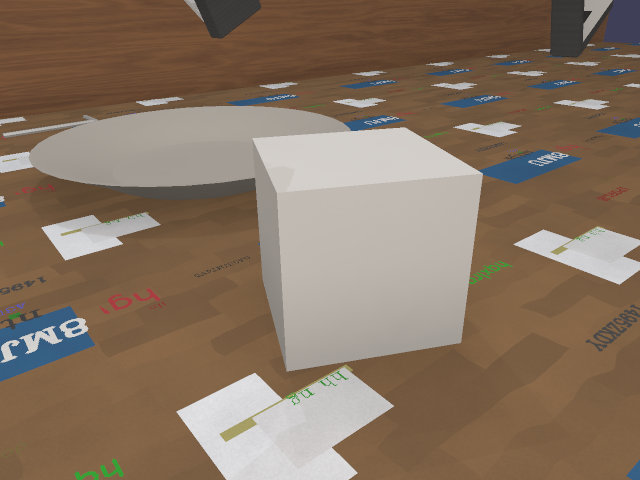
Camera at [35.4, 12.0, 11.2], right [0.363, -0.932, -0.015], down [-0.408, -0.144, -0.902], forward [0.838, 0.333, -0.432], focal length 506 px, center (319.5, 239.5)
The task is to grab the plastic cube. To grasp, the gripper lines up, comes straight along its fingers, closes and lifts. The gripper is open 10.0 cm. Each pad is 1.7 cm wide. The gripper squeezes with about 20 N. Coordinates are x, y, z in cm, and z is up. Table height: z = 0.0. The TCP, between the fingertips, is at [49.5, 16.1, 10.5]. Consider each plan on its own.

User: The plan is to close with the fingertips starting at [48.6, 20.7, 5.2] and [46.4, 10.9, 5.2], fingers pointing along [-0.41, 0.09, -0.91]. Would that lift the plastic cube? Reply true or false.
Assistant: false

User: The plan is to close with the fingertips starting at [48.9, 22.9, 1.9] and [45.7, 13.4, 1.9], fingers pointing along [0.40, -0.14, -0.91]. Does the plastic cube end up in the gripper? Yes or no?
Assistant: No
